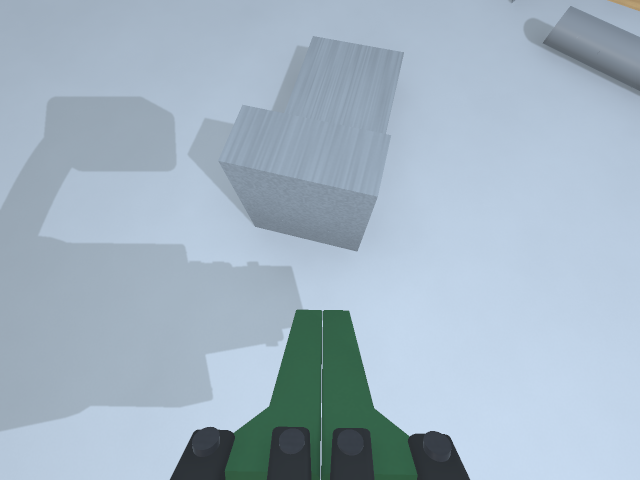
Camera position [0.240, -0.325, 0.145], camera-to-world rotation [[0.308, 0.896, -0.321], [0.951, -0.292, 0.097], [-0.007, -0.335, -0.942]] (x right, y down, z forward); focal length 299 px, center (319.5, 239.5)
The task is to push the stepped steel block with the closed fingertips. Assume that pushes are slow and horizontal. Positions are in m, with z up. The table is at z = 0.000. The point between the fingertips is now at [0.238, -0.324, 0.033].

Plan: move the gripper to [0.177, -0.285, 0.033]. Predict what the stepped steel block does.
It slides, and turns counterclockwise by about 20° (seen from above).

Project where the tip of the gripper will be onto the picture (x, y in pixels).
[363, 167]

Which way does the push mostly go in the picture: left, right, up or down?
up

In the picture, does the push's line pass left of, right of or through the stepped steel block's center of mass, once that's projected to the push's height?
Right of it
